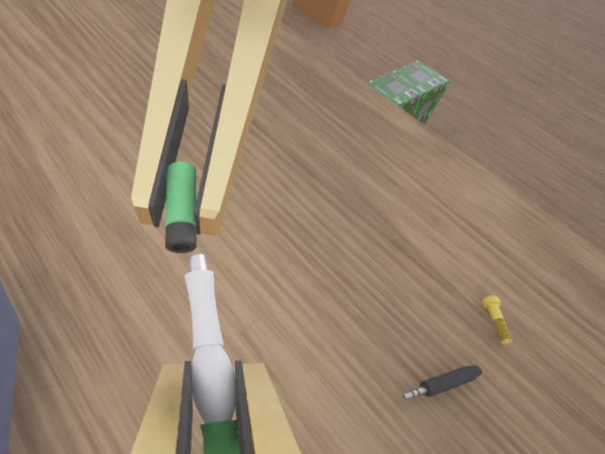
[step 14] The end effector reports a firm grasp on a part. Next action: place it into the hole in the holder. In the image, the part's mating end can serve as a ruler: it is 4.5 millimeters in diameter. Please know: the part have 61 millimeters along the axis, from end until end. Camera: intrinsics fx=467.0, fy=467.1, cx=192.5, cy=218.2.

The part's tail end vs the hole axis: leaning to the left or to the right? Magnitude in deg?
7° right
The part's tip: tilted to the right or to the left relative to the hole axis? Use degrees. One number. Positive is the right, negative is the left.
-7
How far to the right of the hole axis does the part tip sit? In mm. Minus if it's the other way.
4.0
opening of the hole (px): (180, 248)
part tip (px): (196, 257)
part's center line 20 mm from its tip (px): (207, 336)
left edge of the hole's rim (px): (171, 248)
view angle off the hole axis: 68°
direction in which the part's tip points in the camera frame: [-0.12, -0.90, 0.43]
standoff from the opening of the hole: 2.7 mm
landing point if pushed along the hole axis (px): (196, 247)
